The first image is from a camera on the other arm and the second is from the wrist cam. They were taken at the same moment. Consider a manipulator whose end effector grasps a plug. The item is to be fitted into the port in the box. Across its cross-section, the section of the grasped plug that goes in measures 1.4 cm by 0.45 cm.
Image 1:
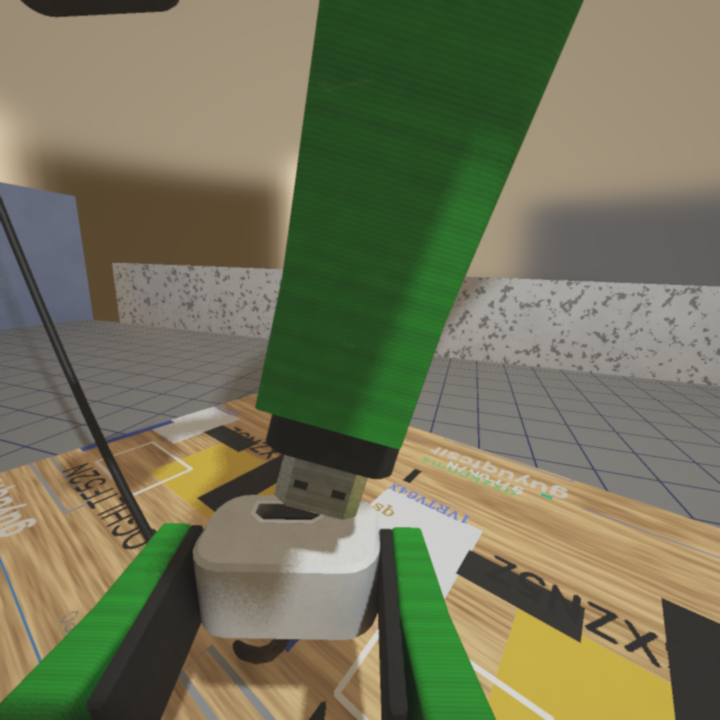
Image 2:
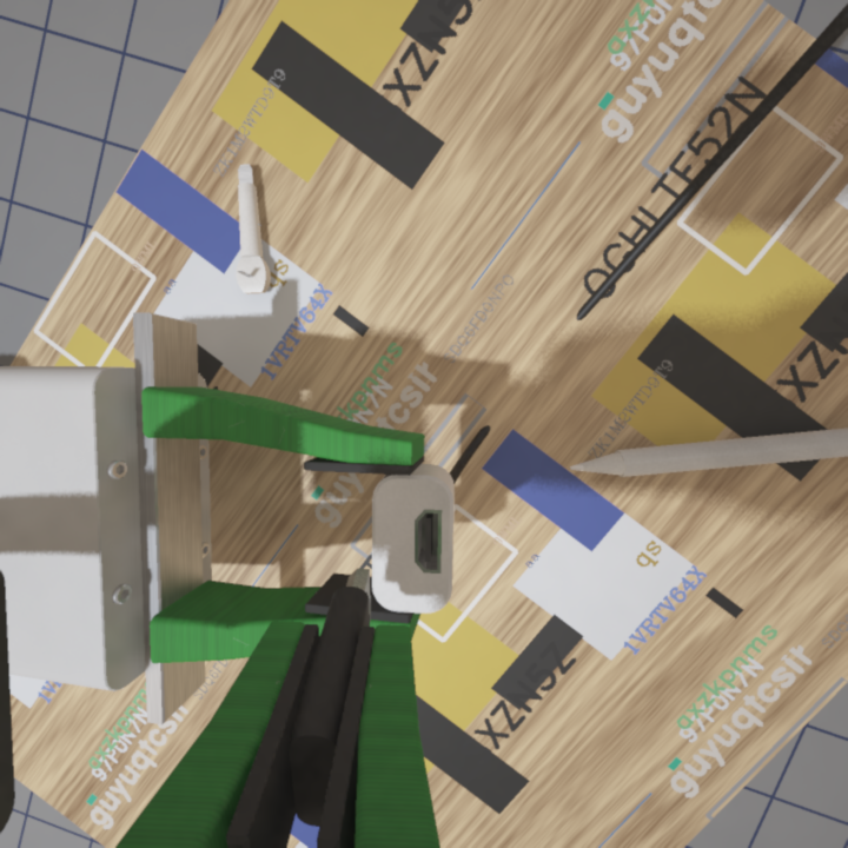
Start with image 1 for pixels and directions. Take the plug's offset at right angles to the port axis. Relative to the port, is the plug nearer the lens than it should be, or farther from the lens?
Nearer
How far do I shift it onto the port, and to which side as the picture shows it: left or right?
5 mm to the left
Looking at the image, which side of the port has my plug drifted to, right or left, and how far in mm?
Right, 5 mm
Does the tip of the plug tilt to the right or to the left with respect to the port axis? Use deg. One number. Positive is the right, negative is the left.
-15
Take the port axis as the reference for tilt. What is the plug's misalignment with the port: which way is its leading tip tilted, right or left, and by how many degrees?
Left, 15 degrees
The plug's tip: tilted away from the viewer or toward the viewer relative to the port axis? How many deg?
Toward, 1°
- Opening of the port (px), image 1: (289, 511)
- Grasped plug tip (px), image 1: (315, 504)
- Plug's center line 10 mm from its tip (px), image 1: (330, 450)
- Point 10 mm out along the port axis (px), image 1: (287, 470)
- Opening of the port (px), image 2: (428, 541)
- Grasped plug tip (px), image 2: (360, 593)
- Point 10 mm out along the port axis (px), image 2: (424, 557)
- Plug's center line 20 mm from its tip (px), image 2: (340, 677)
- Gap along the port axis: 13 mm
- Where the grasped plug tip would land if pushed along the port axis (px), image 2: (372, 568)
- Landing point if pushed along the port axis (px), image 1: (316, 567)
